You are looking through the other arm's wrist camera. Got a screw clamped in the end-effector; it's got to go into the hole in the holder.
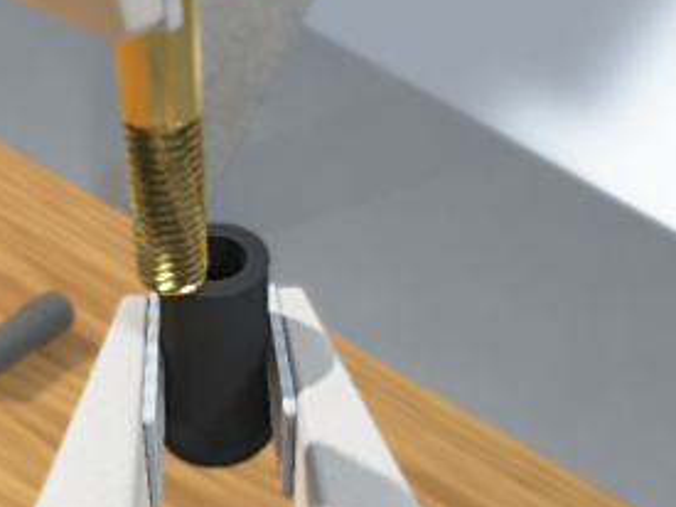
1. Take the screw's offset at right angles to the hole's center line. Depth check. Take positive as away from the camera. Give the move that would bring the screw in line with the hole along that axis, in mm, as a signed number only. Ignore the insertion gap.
+10.1
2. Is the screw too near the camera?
Yes
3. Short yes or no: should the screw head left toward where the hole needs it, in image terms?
No
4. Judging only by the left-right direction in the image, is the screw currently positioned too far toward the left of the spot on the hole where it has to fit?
Yes
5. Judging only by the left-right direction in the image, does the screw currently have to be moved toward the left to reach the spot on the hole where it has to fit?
No
